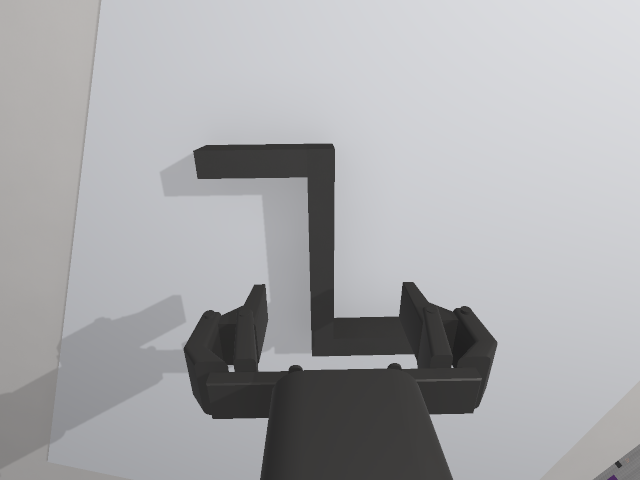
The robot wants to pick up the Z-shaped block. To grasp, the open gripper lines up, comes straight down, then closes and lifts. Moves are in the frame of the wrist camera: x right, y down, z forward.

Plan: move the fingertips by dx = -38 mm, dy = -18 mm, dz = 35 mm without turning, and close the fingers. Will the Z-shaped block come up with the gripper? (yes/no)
no
